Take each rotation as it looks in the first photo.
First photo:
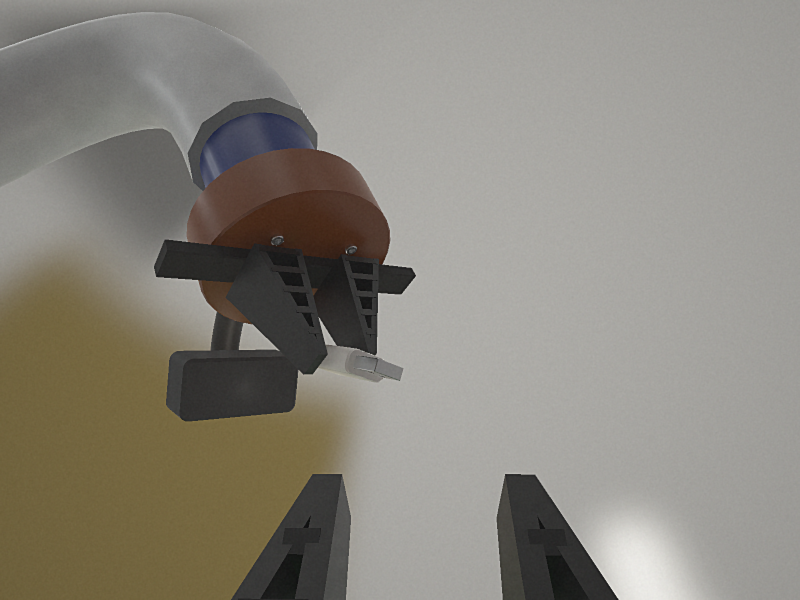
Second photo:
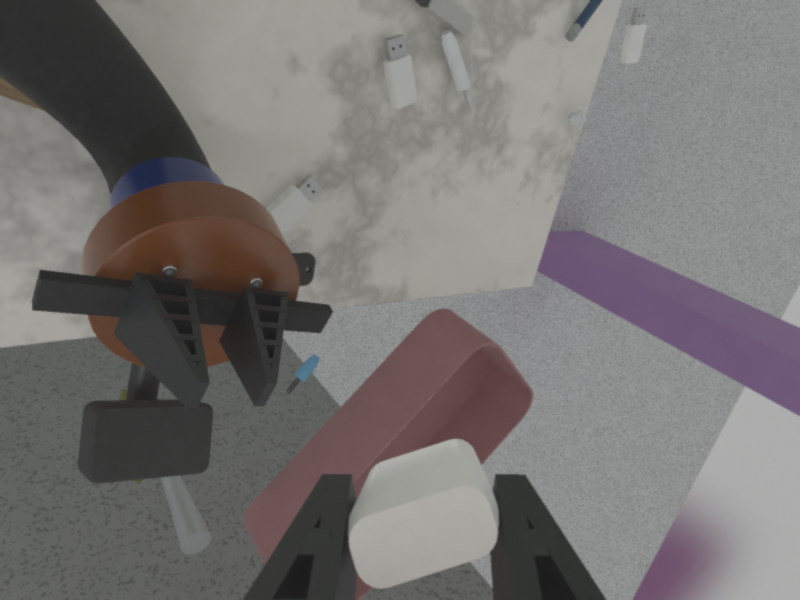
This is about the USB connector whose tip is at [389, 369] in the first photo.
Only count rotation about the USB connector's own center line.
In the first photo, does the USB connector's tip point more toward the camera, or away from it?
Toward
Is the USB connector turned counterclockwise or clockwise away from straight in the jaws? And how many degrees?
18 deg clockwise
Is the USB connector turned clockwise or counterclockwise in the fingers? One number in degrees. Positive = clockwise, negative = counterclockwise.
18
